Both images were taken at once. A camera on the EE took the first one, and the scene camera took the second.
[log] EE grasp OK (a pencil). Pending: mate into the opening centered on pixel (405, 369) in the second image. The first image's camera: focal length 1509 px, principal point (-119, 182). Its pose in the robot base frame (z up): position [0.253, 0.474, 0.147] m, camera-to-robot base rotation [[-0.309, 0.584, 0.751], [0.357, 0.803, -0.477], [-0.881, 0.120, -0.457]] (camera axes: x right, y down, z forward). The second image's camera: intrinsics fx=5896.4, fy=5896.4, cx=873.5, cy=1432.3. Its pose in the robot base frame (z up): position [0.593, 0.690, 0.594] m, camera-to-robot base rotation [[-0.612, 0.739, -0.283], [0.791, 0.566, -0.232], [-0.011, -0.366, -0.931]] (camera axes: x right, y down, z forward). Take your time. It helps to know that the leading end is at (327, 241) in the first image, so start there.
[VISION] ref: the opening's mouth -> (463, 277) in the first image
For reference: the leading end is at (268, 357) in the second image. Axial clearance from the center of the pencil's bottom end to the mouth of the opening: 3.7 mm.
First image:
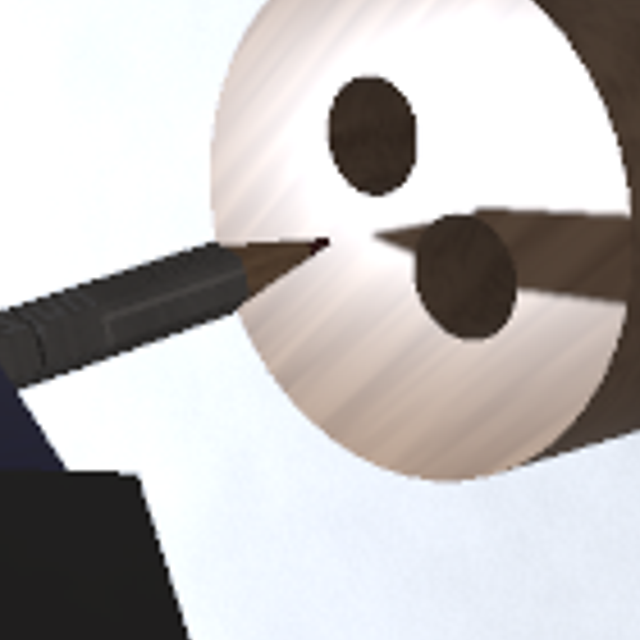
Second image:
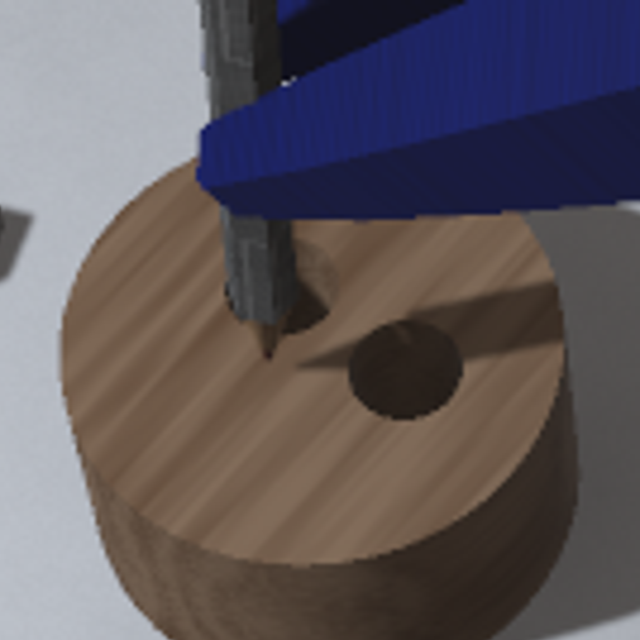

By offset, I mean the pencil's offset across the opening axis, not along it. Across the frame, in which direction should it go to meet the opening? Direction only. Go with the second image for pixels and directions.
right
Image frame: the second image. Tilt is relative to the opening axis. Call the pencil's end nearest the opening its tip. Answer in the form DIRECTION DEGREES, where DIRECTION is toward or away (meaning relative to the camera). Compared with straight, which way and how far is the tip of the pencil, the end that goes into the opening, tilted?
away 6
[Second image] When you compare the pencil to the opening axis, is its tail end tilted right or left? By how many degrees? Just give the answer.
3° right
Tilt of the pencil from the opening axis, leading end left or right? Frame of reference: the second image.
left
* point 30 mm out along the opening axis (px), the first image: (228, 326)
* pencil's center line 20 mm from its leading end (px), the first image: (187, 290)
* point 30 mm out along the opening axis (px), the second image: (381, 219)
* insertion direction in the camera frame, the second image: [0.01, 0.37, 0.93]
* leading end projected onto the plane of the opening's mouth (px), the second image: (272, 375)
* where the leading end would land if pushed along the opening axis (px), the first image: (353, 237)
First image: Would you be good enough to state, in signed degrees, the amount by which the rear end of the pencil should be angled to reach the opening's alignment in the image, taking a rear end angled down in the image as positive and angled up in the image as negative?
-6°
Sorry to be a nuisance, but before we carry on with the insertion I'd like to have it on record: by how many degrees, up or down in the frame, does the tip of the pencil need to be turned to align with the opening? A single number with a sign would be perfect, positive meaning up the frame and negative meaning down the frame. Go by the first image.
-6°
